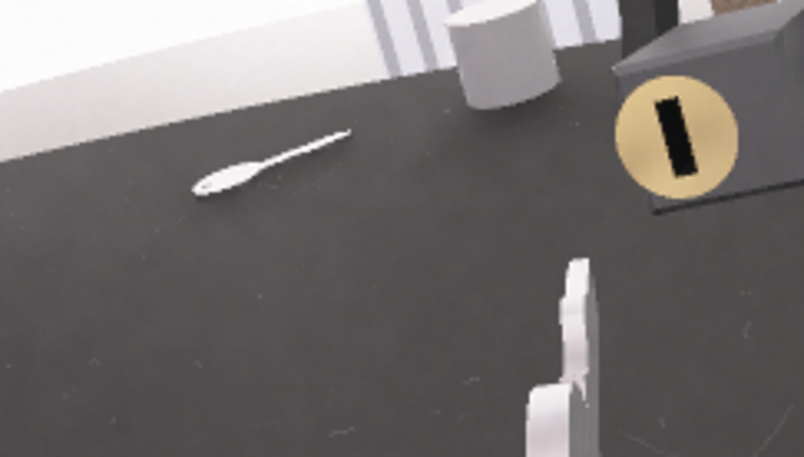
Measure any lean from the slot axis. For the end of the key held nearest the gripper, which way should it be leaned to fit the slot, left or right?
left

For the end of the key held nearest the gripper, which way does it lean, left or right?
right

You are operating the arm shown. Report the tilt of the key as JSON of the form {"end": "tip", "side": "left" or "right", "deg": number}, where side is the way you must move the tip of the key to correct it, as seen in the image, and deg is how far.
{"end": "tip", "side": "right", "deg": 16}

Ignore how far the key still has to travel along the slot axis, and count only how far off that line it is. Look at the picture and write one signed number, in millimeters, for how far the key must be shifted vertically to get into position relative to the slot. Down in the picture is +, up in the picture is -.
-12.0 mm

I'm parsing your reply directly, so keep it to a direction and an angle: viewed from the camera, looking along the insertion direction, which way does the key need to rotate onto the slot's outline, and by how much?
counterclockwise 7°

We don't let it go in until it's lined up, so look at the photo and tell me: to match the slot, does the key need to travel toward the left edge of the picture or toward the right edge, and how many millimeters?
Toward the right edge, 7.2 mm

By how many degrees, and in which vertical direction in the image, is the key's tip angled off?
10° up

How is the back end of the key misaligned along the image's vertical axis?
Tilted down
